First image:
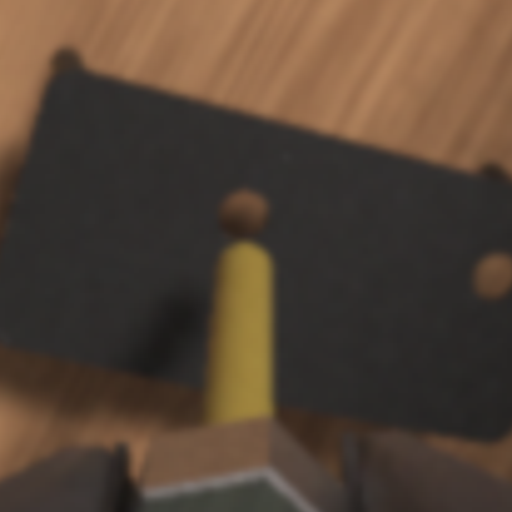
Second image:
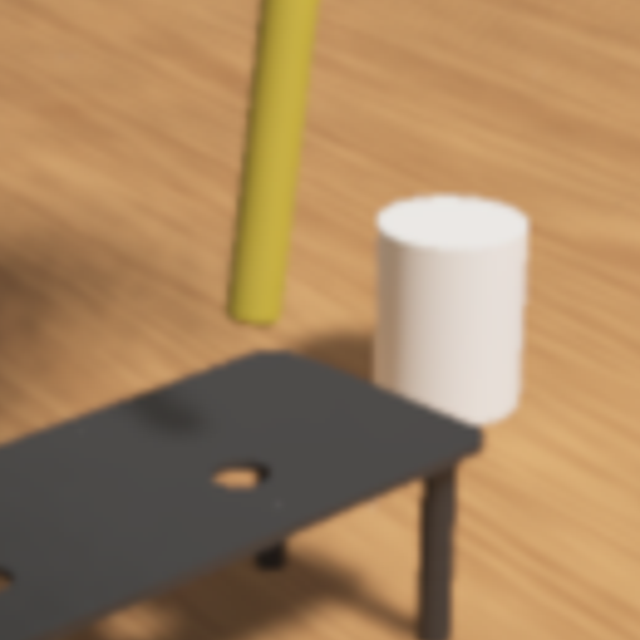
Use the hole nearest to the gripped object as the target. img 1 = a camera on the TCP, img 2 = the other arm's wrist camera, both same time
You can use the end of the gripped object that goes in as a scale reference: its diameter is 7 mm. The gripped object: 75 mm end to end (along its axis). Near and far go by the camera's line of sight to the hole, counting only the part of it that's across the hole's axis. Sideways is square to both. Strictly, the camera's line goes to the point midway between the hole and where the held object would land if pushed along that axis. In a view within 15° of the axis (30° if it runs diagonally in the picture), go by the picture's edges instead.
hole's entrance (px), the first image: (243, 216)
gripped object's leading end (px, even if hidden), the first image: (244, 267)
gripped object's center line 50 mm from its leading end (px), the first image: (236, 440)
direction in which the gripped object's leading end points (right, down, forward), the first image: [-0.01, -0.24, 0.97]
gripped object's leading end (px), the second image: (252, 321)
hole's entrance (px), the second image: (241, 472)
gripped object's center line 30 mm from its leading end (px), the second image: (280, 74)
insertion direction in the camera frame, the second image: [-0.02, 0.88, 0.47]
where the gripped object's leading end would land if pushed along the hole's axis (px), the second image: (252, 461)
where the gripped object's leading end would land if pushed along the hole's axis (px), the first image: (219, 220)
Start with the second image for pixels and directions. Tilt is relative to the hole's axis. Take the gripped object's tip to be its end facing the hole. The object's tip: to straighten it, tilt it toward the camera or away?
Away, by 10°.
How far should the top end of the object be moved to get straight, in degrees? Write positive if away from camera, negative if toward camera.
-10°
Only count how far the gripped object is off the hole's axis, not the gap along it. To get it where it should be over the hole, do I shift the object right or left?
left
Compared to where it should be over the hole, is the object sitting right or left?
right
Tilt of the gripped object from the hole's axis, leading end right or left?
left
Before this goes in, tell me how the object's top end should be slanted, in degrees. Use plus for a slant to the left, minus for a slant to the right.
+7°
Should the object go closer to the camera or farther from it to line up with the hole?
Closer
